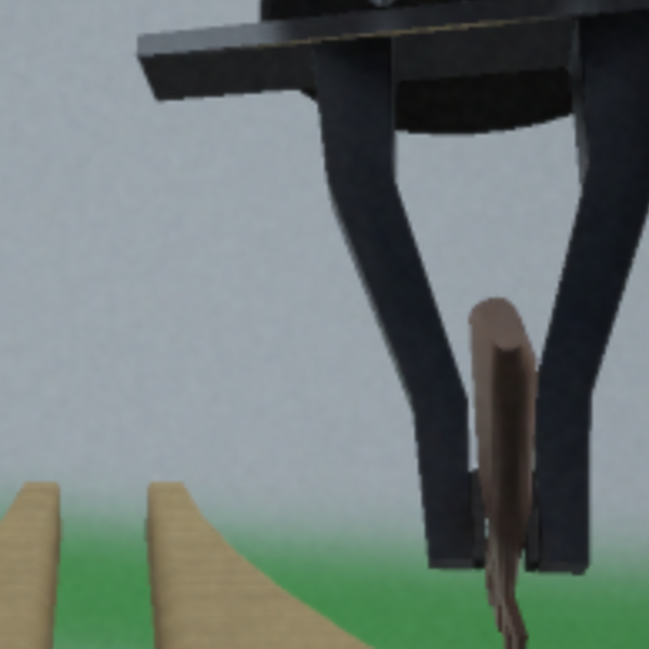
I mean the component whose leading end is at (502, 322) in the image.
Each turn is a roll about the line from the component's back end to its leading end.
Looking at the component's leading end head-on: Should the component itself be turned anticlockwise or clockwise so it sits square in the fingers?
clockwise
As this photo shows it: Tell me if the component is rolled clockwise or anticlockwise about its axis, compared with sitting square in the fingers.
anticlockwise
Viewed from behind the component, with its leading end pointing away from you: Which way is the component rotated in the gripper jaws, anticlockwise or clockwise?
clockwise
